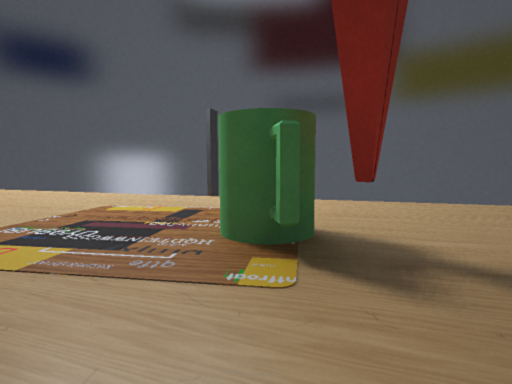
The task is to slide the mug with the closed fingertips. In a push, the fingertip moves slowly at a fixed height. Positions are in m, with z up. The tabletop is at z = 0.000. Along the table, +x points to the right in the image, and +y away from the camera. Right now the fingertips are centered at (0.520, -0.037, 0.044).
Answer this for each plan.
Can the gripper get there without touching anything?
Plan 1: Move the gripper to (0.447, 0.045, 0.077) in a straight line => No
